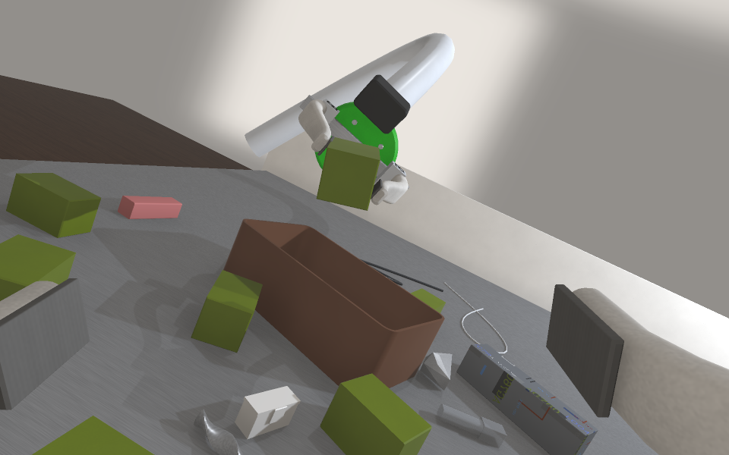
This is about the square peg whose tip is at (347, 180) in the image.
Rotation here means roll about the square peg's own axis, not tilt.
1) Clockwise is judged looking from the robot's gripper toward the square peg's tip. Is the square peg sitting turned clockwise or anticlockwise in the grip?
clockwise
